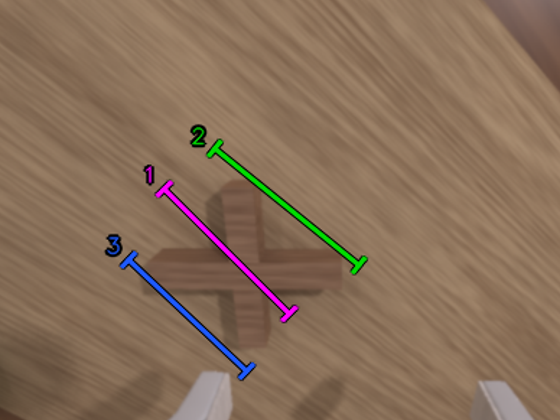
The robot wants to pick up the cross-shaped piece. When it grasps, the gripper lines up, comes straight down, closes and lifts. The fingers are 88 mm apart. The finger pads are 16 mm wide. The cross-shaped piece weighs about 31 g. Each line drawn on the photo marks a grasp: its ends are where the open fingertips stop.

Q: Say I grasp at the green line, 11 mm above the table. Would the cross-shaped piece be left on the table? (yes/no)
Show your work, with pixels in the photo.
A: Open fingertips: (214, 148) and (359, 265)
Way in: clear.
The fingers overlap it by 10 mm from their tips.
They meet a corner or a slope.
That's too steep for friction to hold.
Answer: yes
